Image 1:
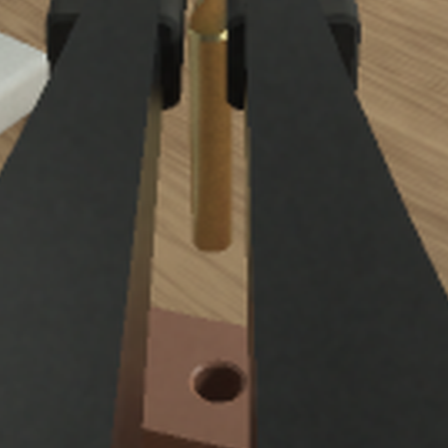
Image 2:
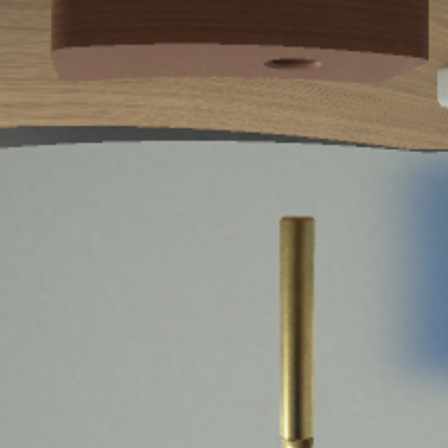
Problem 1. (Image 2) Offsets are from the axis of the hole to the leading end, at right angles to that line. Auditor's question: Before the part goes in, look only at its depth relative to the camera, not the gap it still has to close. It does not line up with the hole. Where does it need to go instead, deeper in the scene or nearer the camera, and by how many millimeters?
Nearer the camera, 5.8 mm
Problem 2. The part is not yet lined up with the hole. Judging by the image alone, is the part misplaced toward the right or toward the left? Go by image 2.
Toward the right
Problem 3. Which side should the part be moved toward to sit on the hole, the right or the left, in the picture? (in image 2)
left
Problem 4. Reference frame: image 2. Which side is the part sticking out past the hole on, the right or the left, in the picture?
right
